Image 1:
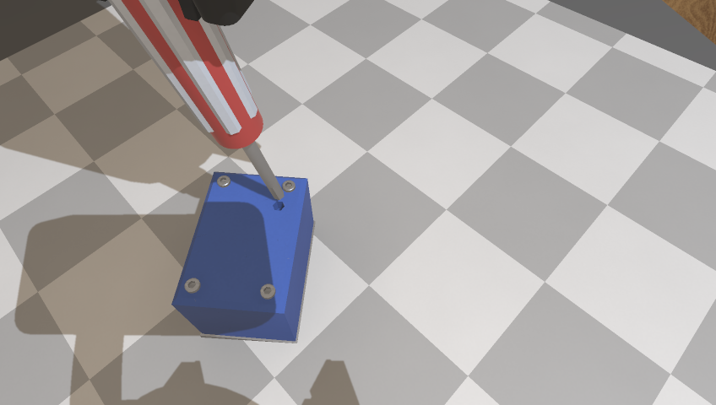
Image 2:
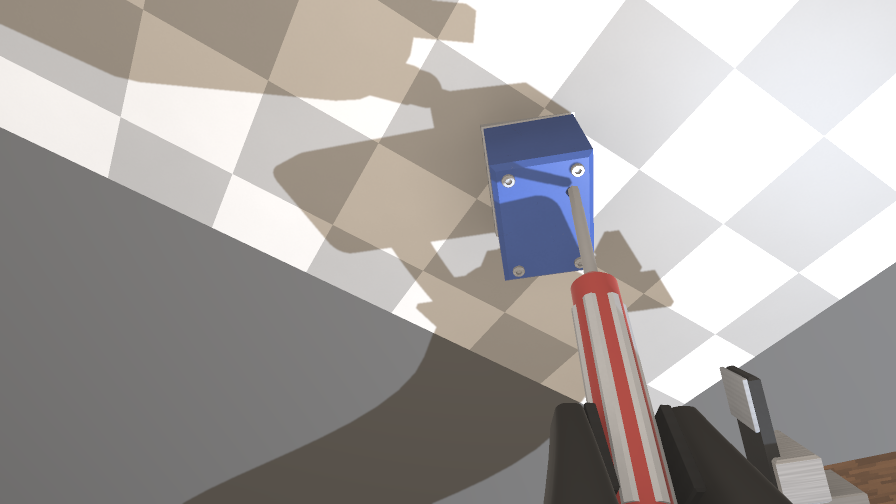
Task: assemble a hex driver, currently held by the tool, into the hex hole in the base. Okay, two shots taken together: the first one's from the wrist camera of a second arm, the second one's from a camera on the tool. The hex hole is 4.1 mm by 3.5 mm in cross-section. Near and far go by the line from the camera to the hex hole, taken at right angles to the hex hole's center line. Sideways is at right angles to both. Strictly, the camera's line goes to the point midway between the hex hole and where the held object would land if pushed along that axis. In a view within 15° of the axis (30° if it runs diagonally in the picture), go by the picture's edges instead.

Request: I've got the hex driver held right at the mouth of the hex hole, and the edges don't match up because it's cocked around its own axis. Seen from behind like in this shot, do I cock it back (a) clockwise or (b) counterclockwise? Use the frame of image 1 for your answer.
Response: b
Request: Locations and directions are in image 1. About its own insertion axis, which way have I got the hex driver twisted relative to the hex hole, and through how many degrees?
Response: Clockwise, through 13 degrees.
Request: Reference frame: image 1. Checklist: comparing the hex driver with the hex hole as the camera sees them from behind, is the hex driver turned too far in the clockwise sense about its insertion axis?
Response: Yes
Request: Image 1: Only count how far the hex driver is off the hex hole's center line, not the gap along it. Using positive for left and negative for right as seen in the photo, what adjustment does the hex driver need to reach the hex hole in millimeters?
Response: +1.0 mm
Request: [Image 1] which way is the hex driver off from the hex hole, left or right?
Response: right
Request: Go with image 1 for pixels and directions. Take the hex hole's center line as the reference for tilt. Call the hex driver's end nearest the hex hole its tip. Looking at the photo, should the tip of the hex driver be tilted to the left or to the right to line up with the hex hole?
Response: To the left.
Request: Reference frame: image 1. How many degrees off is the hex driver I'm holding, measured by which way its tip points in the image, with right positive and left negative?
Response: 8°
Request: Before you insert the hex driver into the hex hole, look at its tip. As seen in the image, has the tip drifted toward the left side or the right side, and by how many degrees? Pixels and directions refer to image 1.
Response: The right side, 8 degrees
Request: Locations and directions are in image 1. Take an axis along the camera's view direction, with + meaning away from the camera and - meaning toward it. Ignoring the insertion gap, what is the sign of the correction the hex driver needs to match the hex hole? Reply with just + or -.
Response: -
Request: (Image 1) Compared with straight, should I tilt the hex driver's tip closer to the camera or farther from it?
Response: Closer to the camera.
